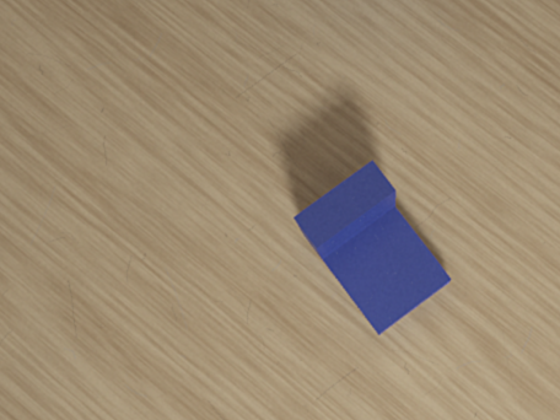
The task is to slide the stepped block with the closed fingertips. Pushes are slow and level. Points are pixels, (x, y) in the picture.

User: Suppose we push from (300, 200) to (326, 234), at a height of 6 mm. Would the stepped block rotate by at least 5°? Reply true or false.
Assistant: true
